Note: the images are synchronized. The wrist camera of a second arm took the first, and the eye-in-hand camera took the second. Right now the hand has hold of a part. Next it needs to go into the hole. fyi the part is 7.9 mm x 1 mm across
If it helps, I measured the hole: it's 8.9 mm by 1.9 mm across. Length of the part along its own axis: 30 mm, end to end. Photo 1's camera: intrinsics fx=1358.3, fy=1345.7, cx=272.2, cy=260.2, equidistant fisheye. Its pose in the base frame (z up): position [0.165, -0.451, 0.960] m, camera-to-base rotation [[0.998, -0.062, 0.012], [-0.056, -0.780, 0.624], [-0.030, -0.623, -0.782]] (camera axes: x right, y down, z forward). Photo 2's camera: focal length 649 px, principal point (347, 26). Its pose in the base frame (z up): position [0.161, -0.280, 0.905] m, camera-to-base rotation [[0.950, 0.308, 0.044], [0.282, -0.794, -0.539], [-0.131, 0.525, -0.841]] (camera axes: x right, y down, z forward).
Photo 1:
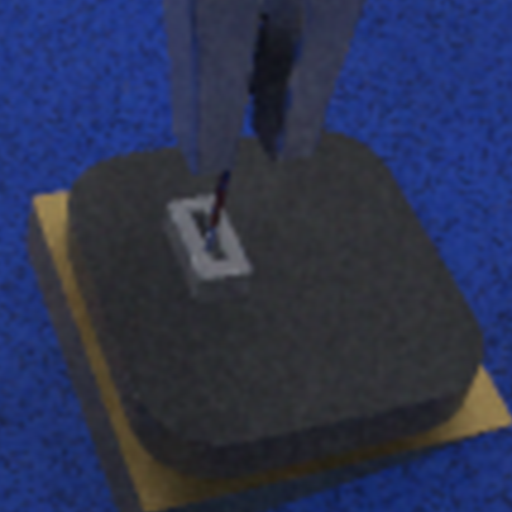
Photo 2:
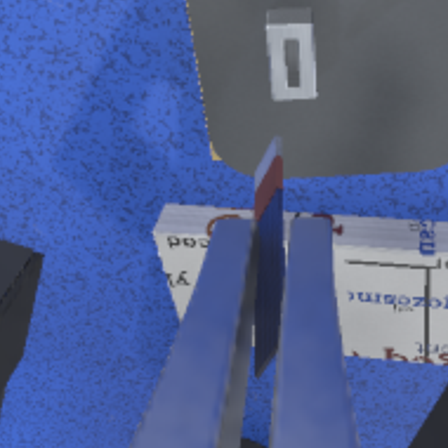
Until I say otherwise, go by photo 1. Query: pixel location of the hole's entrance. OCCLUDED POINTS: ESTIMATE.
(209, 234)
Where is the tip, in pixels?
(211, 227)
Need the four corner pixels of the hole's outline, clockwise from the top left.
(191, 211), (205, 208), (228, 257), (214, 260)
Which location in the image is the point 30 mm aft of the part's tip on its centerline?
(262, 28)
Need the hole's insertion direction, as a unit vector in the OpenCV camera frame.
[-0.15, 0.67, 0.73]
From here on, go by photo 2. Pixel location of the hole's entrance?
(292, 64)
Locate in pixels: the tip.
(267, 155)
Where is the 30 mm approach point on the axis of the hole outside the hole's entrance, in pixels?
(287, 218)
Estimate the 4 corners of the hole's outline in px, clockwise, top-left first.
(283, 40), (296, 39), (299, 87), (287, 88)
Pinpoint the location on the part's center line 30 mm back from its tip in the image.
(270, 354)
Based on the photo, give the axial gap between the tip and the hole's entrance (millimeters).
10.7 mm
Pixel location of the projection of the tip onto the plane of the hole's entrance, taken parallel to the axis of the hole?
(270, 108)
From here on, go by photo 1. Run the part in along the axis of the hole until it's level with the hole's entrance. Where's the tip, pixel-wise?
(202, 286)
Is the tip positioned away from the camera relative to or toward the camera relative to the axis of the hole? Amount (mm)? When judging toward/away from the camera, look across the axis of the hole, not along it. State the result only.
toward, 9.1 mm
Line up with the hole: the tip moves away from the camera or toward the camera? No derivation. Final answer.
away
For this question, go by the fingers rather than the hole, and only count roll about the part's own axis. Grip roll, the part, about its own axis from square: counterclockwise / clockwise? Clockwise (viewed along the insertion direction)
clockwise
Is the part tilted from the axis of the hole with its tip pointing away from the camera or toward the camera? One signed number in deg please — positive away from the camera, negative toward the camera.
-1
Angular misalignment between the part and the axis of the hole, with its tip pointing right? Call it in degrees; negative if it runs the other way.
-3
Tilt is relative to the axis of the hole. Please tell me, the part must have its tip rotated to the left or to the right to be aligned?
To the right.
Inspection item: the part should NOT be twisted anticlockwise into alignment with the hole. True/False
False
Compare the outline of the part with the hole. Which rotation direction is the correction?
Counterclockwise
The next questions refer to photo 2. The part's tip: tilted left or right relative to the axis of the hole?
left
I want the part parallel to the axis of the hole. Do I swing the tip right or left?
right
